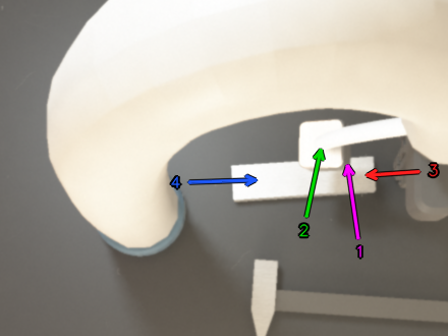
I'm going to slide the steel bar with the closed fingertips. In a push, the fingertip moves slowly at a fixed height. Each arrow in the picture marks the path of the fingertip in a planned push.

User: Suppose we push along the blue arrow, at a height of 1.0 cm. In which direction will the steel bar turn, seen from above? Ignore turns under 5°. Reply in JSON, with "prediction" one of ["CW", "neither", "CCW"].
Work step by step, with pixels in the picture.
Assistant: The push goes from (189, 182) to (254, 180).
In the picture, it goes mostly right.
The center of mass is at (303, 179).
The push's line passes through the center of mass.
Pushing right, through the center of mass, slides it with almost no turn.
Answer: {"prediction": "neither"}
